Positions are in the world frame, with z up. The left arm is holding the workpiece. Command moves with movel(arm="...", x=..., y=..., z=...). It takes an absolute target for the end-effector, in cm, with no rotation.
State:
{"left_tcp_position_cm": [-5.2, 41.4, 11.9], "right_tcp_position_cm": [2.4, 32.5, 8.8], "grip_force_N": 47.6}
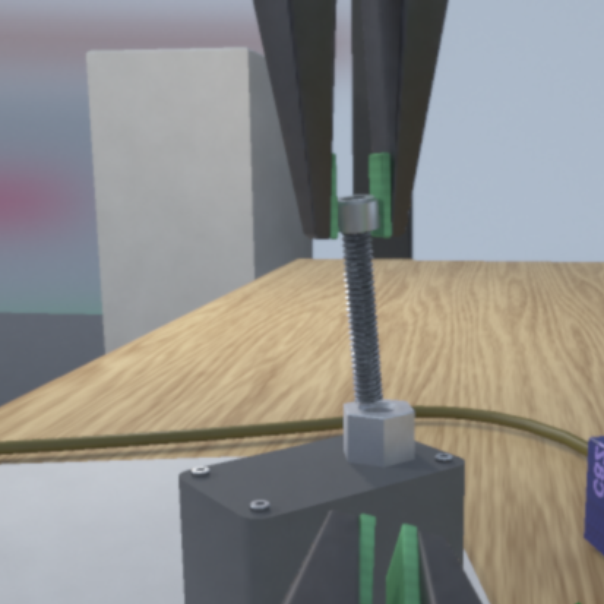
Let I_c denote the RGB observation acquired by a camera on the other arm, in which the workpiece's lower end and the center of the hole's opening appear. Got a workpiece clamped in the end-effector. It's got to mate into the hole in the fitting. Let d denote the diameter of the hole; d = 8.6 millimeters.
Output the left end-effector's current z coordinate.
11.9 cm
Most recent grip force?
47.6 N
